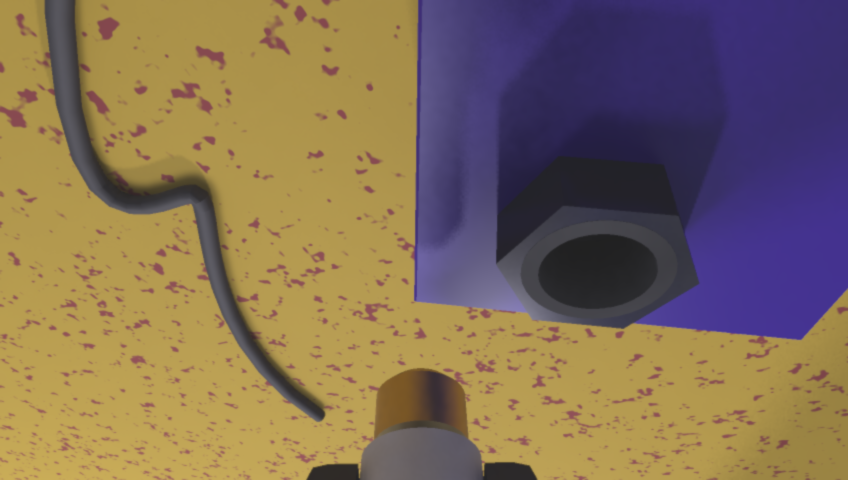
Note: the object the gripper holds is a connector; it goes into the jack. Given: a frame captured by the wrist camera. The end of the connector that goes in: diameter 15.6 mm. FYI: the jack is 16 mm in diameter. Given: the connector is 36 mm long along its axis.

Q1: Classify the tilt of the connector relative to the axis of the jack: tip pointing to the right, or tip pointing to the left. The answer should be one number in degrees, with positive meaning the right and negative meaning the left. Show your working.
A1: Tip at [420, 387]
10 mm back along its center line: [421, 438]
If it were straight, that would be at [414, 441]
The difference has a component of 7.6 px to the right
At about 6.0 px/mm, that's 7.6 / 6.0 = 1.3 mm
Its rear end leans asin(1.3 / 10) = 7° that way, so its tip points to the left
So: -7

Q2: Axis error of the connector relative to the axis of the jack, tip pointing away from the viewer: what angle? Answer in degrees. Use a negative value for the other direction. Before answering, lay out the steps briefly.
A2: If it were straight, the connector would be seen about 61° from end-on
It's seen about 54° from end-on
Its rear end leans 61 - 54 = 7° toward the viewer, so its tip points away from the viewer
So: 7

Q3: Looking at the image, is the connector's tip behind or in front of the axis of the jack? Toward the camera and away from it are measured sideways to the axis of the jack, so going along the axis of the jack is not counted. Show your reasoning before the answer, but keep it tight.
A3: Tip at [420, 387], jack at [596, 273]
Gap along the axis ≈ 3.1 mm
Pushed straight in, it lands at [422, 372]
Its miss has a component of 103.5 px away from the viewer
Scale that way ≈ 3.61 px/mm
Offset = 103.5 / 3.61 = 28.7 mm
So: behind

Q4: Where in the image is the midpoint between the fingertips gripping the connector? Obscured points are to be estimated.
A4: [421, 474]

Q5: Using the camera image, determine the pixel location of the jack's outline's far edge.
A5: [589, 308]

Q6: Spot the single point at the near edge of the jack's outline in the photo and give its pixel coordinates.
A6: [605, 233]

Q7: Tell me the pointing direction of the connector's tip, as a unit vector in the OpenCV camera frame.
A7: [-0.01, -0.64, 0.77]

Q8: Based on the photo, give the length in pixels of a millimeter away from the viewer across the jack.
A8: 4.8
